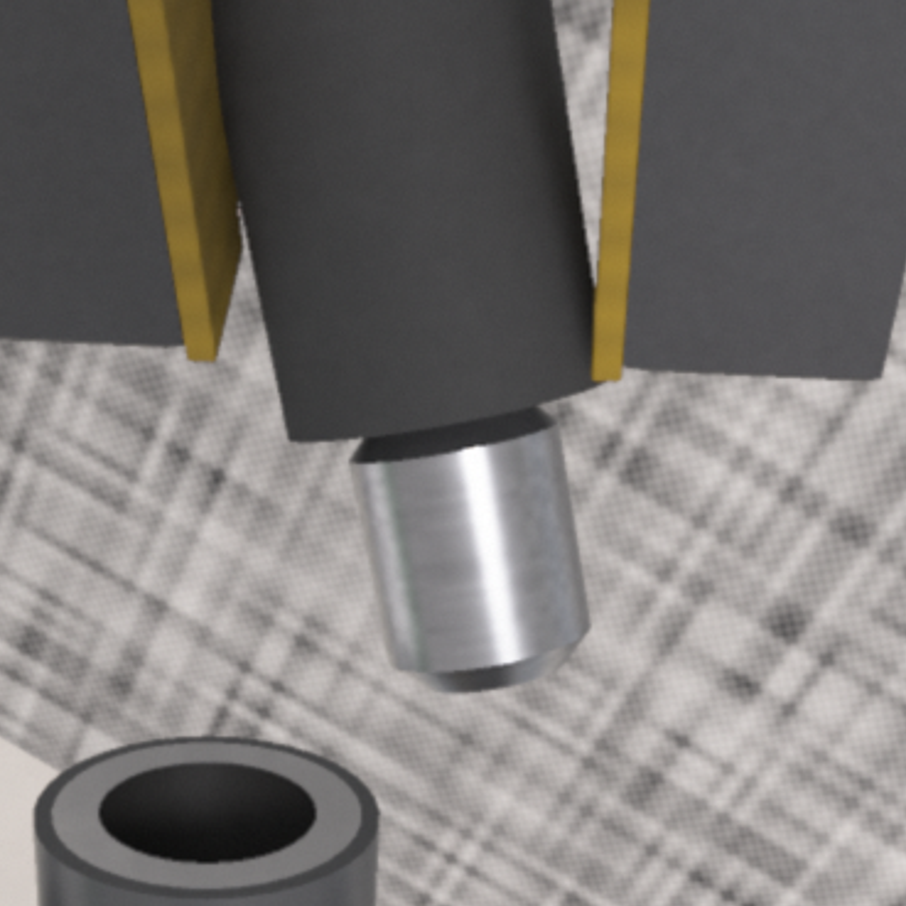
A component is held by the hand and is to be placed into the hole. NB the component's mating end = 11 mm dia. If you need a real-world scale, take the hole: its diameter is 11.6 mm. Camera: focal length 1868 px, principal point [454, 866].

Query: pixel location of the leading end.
[494, 672]

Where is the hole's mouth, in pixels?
[208, 811]

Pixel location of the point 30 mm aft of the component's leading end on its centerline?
[387, 73]

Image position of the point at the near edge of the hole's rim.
[198, 864]

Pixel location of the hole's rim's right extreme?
[316, 815]

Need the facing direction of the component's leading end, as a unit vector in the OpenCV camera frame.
[0.18, 0.93, 0.32]

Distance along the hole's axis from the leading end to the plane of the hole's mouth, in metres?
0.007 m

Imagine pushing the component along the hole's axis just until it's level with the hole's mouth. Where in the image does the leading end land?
[485, 795]

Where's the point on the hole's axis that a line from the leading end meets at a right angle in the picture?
[207, 684]

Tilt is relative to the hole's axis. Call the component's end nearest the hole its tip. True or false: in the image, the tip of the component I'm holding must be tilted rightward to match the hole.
False

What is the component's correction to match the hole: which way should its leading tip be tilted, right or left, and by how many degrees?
Left, 13 degrees

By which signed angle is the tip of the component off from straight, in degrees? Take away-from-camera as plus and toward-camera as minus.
-11°

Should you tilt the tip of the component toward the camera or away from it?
away

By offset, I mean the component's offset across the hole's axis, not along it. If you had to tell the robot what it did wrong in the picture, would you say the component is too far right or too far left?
I'd say it's too far right.

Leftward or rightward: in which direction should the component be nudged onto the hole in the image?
Leftward

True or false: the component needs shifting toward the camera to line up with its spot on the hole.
True

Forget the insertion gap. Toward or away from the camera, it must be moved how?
Toward the camera
